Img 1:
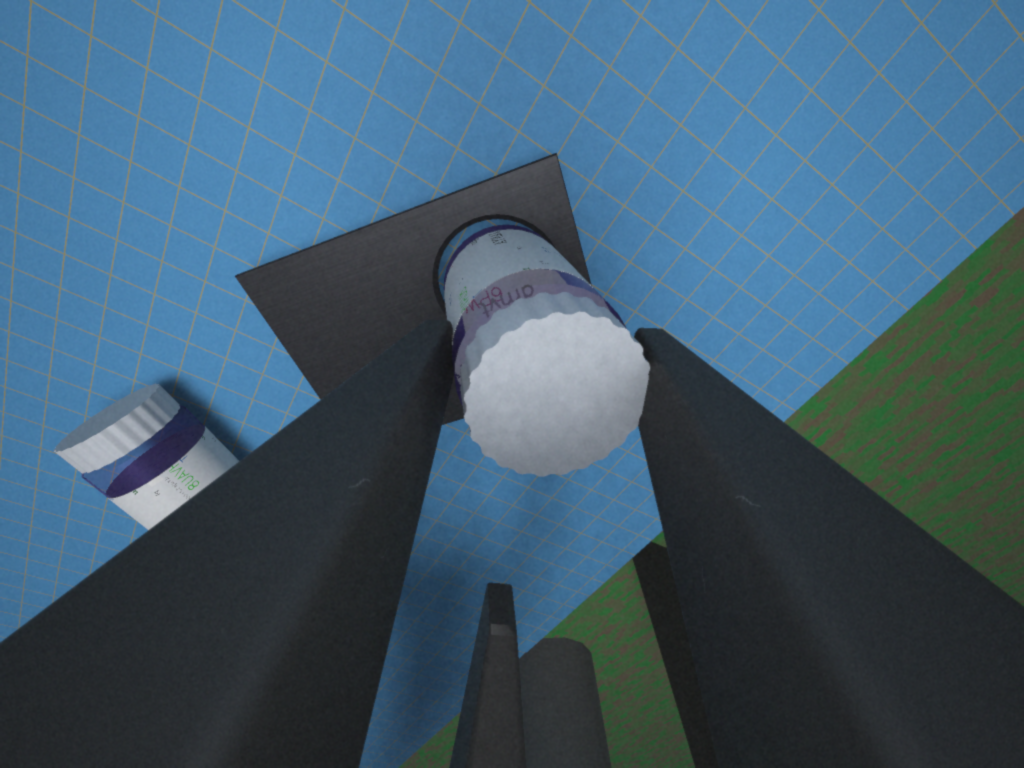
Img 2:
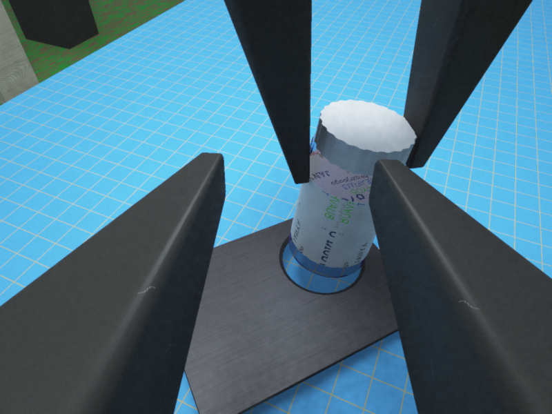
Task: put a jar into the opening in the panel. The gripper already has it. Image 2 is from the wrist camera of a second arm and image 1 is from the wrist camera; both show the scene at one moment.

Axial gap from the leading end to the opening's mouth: 6.7 mm

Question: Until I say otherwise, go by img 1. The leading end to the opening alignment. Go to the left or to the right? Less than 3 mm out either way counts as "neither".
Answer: neither

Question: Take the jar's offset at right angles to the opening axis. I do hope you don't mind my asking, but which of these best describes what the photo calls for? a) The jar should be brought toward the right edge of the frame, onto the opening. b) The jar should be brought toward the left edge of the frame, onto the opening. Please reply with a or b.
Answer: b
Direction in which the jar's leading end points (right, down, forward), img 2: [-0.13, 0.73, 0.68]
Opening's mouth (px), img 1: [498, 282]
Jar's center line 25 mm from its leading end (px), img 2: [336, 217]
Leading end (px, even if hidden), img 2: [326, 248]
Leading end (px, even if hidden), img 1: [503, 285]

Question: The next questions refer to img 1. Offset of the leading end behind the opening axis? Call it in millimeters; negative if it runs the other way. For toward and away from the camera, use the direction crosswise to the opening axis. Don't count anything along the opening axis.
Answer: -1.1
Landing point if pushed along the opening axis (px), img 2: [325, 255]

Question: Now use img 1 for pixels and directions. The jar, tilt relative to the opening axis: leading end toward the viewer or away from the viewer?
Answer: Away

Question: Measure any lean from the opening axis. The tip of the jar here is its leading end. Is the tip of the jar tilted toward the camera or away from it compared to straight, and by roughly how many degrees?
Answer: Away from the camera, 1.7°
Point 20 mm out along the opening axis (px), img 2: [325, 235]
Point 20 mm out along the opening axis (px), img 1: [498, 302]
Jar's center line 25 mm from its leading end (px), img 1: [515, 309]

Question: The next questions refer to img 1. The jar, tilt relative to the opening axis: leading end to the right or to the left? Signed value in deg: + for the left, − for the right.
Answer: 7.5

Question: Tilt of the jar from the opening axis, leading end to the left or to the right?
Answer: Left
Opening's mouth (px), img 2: [322, 257]
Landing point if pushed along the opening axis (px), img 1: [503, 279]

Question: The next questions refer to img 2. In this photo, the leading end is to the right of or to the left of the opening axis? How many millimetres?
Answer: 1.5 mm right

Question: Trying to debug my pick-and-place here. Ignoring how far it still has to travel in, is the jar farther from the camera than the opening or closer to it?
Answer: Farther

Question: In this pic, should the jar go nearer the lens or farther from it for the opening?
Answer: Nearer
